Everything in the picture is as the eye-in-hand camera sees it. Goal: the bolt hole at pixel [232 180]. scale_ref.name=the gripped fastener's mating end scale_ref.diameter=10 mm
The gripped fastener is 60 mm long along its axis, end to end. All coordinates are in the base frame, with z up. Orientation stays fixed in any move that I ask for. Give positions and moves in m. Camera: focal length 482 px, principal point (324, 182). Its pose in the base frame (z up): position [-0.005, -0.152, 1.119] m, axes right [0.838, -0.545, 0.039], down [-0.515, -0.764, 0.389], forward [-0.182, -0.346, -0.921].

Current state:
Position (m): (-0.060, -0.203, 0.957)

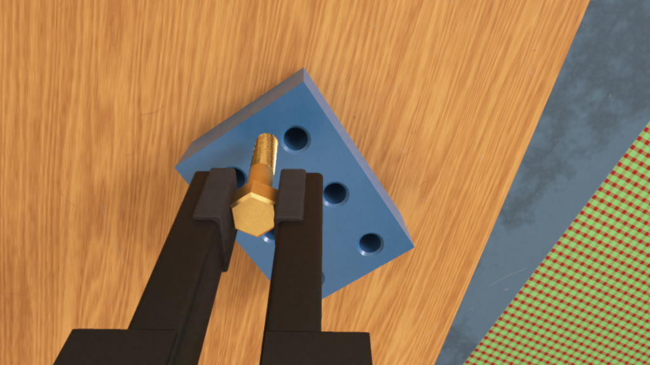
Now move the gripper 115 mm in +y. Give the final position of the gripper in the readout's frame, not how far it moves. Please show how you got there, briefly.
Now at (-0.060, -0.203, 0.957)
Move by (0.000, 0.115, 0.000)
x: -0.060 + 0.000 = -0.060
y: -0.203 + 0.115 = -0.088
z: 0.957 + 0.000 = 0.957
=> (-0.060, -0.088, 0.957)
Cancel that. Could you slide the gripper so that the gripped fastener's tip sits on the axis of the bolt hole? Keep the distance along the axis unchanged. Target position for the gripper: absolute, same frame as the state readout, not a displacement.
(-0.086, -0.211, 0.957)
